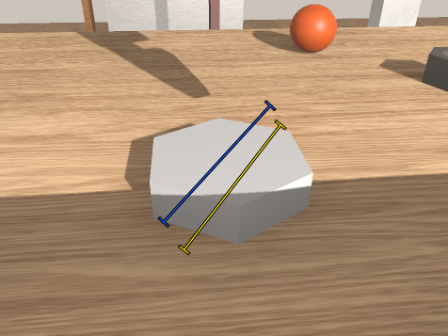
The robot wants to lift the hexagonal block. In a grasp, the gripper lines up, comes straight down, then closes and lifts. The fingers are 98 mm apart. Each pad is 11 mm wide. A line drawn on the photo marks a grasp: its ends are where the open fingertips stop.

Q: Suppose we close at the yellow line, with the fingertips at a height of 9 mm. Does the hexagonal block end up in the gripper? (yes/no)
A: yes
